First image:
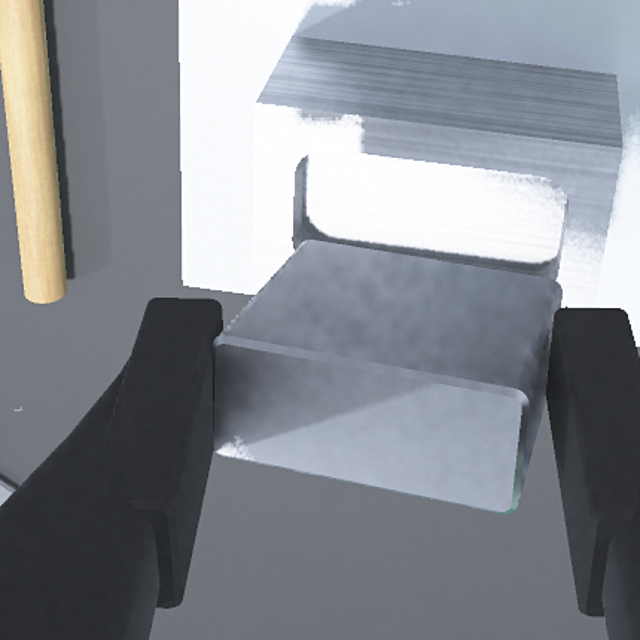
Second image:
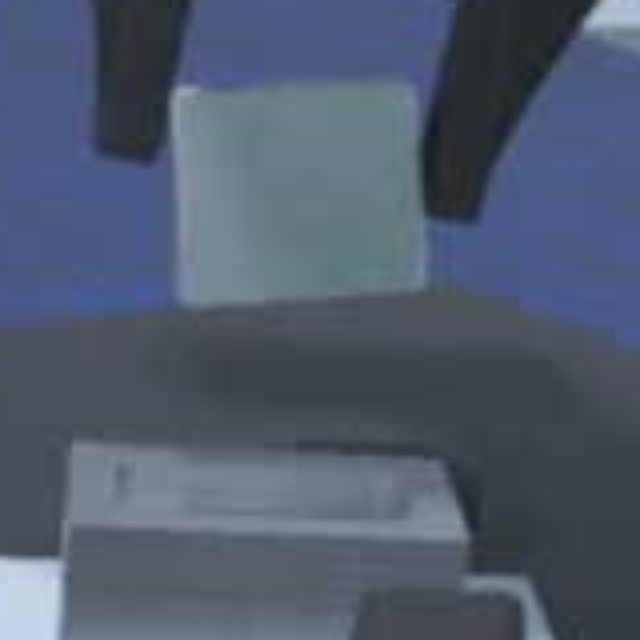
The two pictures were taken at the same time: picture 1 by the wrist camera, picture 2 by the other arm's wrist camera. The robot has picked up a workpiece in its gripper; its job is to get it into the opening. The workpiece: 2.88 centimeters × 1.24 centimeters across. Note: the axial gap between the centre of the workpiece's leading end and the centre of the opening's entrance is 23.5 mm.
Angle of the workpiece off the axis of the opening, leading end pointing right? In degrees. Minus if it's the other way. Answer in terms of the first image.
8.6
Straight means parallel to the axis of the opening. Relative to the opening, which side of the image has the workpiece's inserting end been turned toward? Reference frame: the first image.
Right
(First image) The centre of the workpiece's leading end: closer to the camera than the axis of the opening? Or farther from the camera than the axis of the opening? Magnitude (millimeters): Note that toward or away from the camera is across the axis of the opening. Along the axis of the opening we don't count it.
4.2 mm closer
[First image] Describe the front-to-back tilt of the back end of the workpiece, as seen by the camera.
Leaning toward the camera
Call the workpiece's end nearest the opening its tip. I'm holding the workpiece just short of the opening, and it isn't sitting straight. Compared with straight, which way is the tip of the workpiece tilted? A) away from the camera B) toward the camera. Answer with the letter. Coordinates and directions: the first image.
A
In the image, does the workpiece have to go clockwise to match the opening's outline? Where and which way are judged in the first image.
Yes.
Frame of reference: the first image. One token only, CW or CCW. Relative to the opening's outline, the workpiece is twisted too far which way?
CCW
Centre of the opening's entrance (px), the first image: (427, 225)
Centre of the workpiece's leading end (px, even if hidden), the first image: (425, 309)
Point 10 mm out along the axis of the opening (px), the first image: (418, 268)
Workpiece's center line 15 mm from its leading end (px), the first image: (390, 373)
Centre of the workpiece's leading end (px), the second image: (301, 293)
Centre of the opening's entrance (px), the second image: (266, 490)
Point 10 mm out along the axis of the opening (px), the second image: (274, 410)
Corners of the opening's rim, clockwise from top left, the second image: (116, 458), (404, 471), (420, 523), (116, 510)
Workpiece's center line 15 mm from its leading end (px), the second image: (294, 168)
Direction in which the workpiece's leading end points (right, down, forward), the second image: [0.04, 1.00, 0.08]
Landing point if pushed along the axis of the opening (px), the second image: (281, 479)
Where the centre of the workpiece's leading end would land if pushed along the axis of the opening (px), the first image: (445, 200)
